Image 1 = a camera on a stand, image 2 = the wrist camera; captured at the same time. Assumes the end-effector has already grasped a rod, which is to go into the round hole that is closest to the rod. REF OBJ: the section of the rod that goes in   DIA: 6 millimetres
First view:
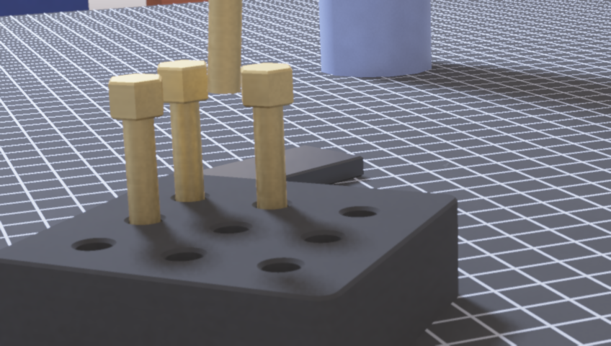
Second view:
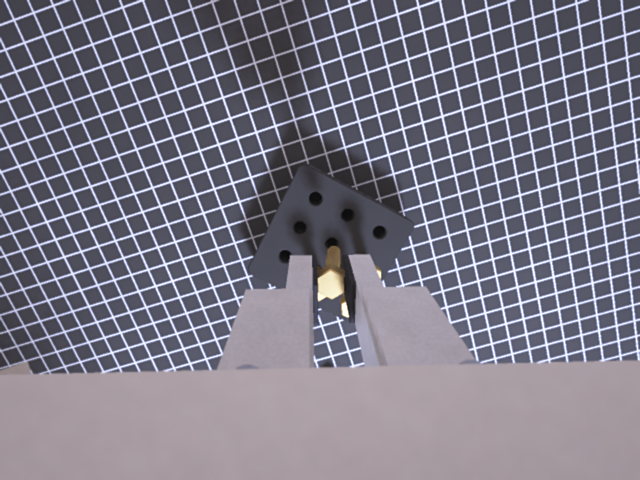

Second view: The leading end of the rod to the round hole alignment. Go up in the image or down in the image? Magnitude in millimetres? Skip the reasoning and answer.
down, 3 mm
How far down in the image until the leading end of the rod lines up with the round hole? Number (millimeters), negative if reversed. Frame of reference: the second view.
3
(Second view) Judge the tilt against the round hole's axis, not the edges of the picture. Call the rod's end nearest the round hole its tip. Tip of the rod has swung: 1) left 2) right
2
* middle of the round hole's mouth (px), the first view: [230, 227]
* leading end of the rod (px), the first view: [224, 91]
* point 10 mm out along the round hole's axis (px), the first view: [228, 175]
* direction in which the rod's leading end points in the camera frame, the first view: [-0.03, 0.98, 0.21]
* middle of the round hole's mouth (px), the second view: [331, 244]
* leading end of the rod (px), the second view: [333, 252]
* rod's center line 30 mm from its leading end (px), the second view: [331, 275]
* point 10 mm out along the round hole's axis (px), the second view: [332, 249]
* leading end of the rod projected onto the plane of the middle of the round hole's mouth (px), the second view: [331, 238]
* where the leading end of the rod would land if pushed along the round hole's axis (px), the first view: [231, 231]
